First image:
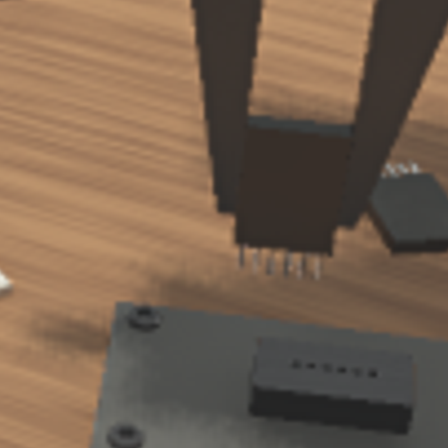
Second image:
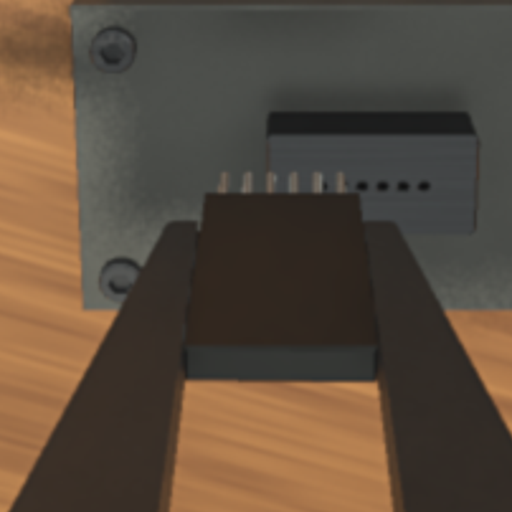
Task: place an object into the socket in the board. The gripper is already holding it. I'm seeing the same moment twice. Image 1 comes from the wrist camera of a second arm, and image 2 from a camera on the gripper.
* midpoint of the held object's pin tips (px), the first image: (277, 273)
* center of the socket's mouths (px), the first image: (334, 368)
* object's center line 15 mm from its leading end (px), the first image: (289, 197)
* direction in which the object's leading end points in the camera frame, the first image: [-0.05, 0.79, 0.61]
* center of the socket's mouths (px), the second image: (372, 187)
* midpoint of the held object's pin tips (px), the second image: (282, 176)
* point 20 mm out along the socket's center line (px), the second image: (388, 292)
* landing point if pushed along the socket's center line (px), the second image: (282, 124)
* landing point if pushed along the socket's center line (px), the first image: (269, 330)
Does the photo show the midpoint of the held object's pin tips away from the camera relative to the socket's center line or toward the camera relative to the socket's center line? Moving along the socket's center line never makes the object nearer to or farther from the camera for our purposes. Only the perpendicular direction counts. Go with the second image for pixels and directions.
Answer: toward
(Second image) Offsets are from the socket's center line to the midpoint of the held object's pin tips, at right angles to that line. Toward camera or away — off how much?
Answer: 9.3 mm toward the camera.
